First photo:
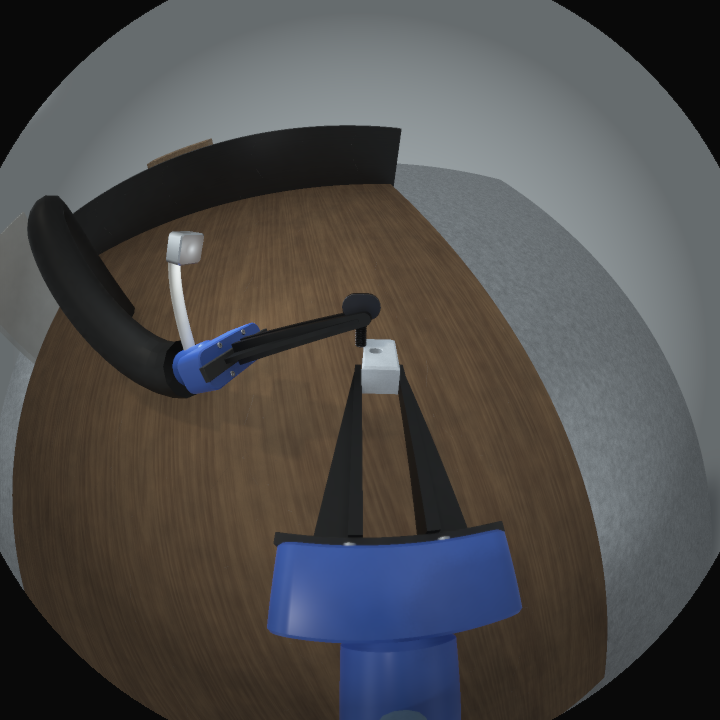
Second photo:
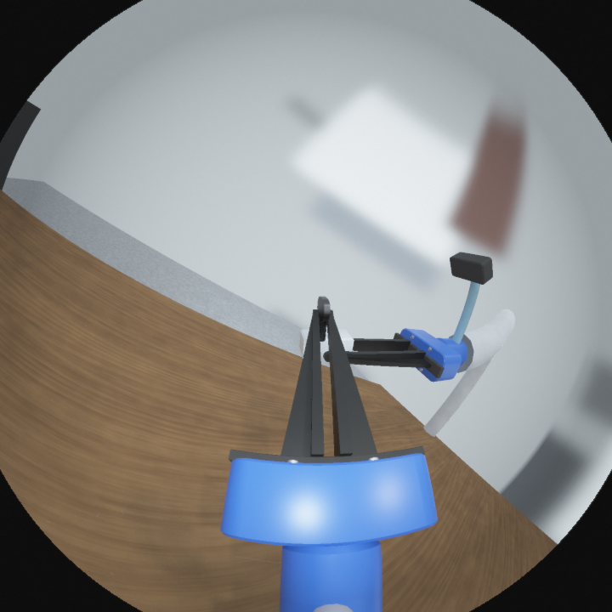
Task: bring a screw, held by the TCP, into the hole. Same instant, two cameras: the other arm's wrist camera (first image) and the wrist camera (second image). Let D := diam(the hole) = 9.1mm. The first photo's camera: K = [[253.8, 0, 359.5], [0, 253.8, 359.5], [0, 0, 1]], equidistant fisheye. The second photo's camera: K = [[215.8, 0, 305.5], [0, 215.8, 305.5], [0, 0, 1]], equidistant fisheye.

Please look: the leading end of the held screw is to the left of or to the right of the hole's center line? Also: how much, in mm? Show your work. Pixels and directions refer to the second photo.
Tip at [320, 340], hole at [326, 335]
Gap along the axis ≈ 0.2 mm
Pushed straight in, it lands at [320, 340]
Its miss has a component of 4.8 px to the left
Scale that way ≈ 1.13 px/mm
Offset = 4.8 / 1.13 = 4.2 mm
Answer: 4.2 mm left
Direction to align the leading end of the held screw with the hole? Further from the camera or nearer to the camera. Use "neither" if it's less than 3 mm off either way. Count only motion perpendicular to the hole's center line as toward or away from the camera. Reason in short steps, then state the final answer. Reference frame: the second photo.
The second photo: tip at [320, 340], hole at [326, 335]
The first photo: tip at [360, 345], hole at [375, 350]
Let g be the gap along the axis, d the offset away from the second photo's camera, and s the offset to the right in the second photo
s ≈ -4.2 mm
In the second photo it looks -4.7 mm out along the axis: 0.92 g + 0.4 d = -4.7
In the first photo it looks -10.8 mm across the axis (right is positive): 0.97 d - 0.25 s = -10.8
Solving: g = 0.2 mm, d = -12.2 mm
Answer: further
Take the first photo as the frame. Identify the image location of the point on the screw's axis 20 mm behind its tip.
[361, 318]
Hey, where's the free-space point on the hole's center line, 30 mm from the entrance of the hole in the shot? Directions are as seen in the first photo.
[377, 307]
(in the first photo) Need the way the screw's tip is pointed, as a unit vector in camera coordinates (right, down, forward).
[-0.01, 0.90, 0.44]
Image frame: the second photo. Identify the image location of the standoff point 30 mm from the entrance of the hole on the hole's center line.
[329, 303]
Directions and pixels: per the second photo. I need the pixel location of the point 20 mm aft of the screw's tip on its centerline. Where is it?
[322, 318]
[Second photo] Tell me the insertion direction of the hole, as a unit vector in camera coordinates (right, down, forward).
[-0.07, 0.96, 0.28]
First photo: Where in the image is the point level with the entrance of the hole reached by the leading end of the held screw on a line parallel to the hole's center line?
[360, 345]
